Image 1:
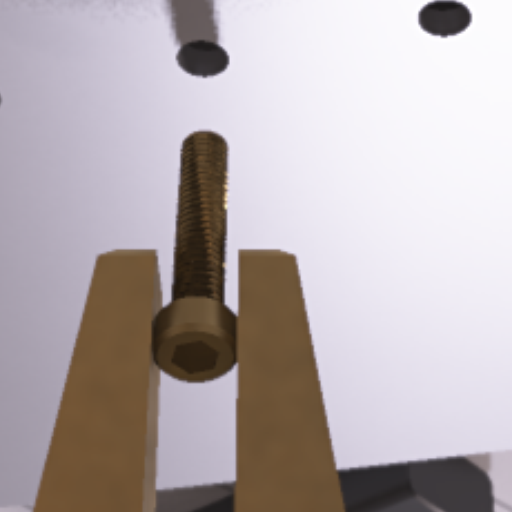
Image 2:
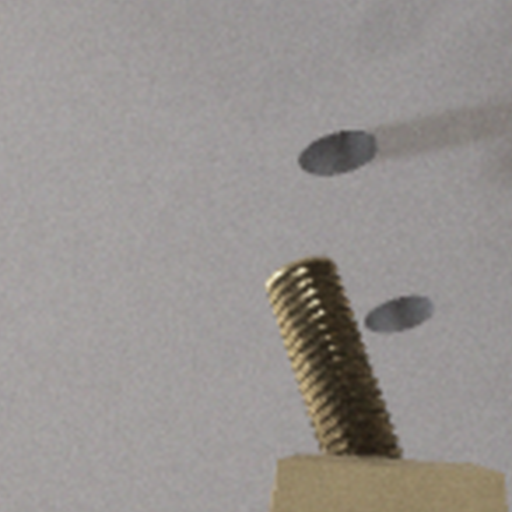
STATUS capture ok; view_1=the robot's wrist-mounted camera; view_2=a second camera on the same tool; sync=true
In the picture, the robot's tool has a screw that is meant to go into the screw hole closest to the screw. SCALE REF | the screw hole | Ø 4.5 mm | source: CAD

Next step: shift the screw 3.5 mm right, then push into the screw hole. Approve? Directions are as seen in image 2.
No. Tilt the screw's rear end 5.9° left and 3.9° to the near side, pivoting on its tip. Then make that move, and guide it straight in.
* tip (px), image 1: [204, 146]
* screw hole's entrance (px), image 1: [202, 59]
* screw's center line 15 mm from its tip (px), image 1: [198, 291]
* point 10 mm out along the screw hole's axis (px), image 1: [193, 154]
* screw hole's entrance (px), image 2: [339, 153]
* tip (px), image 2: [299, 273]
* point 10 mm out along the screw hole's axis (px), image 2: [380, 320]
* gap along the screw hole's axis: 6.4 mm
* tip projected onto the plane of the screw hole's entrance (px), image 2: [276, 168]
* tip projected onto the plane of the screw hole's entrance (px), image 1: [210, 87]
